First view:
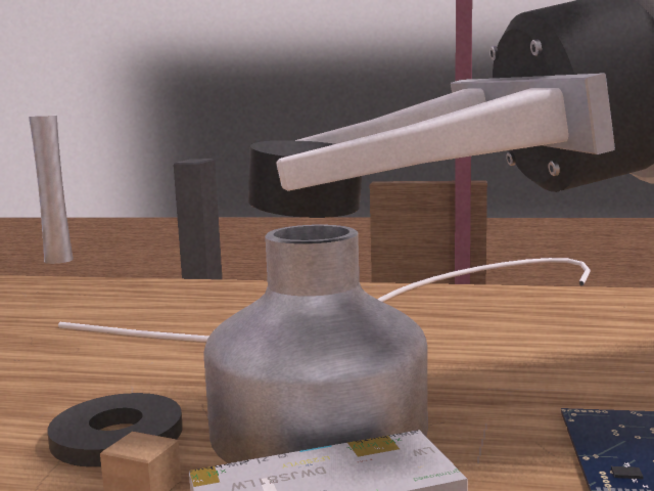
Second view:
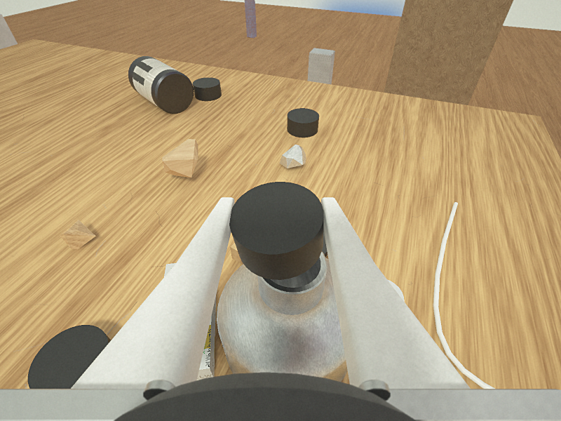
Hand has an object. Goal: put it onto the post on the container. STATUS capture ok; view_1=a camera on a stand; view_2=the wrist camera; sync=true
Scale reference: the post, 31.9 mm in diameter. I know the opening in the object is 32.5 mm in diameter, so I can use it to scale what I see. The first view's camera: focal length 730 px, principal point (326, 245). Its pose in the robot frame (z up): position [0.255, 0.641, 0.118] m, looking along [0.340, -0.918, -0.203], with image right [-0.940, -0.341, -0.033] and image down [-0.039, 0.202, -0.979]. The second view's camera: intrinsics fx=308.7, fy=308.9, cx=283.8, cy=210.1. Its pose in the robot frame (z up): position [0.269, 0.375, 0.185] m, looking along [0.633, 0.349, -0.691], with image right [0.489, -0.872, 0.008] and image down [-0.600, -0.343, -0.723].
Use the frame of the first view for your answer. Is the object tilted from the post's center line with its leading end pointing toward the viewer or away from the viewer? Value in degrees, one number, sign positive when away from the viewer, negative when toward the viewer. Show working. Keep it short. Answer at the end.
If it were straight, the object would be seen about 82° from end-on
It's seen about 77° from end-on
Its top leans 82 - 77 = 5° toward the viewer, so its leading end points away from the viewer
=> 5

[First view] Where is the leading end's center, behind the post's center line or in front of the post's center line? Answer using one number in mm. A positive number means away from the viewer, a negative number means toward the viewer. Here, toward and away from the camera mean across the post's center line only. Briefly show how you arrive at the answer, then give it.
The first view: leading end at (303, 204), post at (311, 232)
The second view: leading end at (280, 241), post at (292, 262)
Let g be the gap along the axis, d the offset away from the first view's camera, and s the offset to the right in the first view
s ≈ -2.2 mm
In the first view it looks 9.5 mm out along the axis: 0.98 g + 0.19 d = 9.5
In the second view it looks -5.4 mm across the axis (right is positive): 1.0 d - 0.08 s = -5.4
Solving: g = 10.8 mm, d = -5.6 mm
=> -5.6

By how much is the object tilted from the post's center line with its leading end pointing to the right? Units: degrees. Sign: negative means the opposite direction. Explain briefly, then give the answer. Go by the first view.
Leading end at (303, 204)
10 mm back along its center line: (305, 174)
If it were straight, that would be at (302, 174)
The difference has a component of 2.9 px to the right
At about 3.05 px/mm, that's 2.9 / 3.05 = 1.0 mm
Its top leans asin(1.0 / 10) = 6° that way, so its leading end points to the left
=> -6

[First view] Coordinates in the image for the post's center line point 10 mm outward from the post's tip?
(310, 203)

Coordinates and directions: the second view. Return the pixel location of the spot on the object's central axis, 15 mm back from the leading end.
(276, 219)

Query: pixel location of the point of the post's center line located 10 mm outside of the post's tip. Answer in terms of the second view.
(292, 248)

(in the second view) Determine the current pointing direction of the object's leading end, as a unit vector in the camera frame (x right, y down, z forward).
[0.08, 0.66, 0.75]

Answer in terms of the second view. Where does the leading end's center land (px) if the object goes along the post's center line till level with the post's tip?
(280, 257)

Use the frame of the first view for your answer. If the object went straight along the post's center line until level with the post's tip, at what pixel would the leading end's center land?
(305, 235)

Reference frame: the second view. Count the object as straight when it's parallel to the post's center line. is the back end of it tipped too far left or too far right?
left

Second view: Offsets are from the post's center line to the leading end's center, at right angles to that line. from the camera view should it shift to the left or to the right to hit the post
to the right

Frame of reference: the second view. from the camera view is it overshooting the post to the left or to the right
to the left
